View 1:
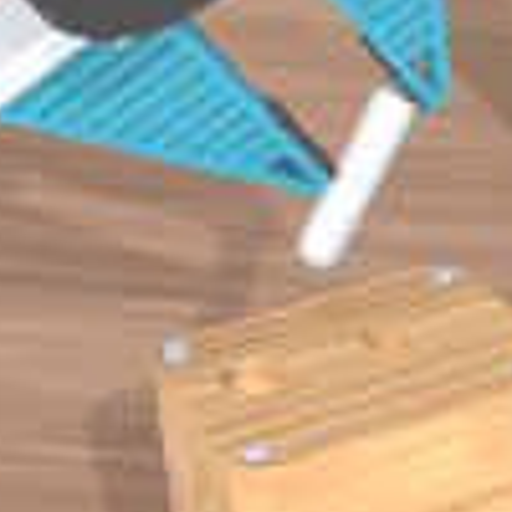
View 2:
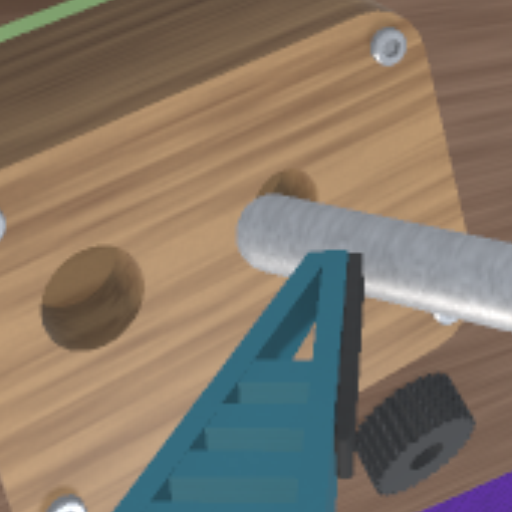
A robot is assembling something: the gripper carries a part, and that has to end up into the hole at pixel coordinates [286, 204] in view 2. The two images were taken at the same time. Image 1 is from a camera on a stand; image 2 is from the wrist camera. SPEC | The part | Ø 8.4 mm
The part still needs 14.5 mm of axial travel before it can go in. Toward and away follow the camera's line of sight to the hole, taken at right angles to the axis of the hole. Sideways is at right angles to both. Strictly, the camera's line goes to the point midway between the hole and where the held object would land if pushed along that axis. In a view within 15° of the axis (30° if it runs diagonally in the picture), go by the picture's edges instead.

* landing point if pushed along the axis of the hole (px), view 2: [201, 179]
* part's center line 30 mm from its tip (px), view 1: [382, 126]
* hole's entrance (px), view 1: [386, 337]
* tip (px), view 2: [243, 226]
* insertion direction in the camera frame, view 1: [0.14, 0.94, 0.32]
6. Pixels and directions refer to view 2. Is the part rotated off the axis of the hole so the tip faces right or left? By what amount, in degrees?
left, 26.4°
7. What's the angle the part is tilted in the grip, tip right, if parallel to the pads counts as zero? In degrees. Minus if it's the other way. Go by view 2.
-62.6
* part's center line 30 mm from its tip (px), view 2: [471, 277]
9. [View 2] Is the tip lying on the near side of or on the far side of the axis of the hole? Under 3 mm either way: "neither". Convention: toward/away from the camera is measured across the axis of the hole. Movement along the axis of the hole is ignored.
near side
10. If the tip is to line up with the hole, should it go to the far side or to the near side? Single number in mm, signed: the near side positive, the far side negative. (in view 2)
-11.8
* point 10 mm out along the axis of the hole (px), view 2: [317, 235]
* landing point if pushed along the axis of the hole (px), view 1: [319, 332]
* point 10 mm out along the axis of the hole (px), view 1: [380, 289]
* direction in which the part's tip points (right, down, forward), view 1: [-0.41, 0.88, 0.22]
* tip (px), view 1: [310, 264]
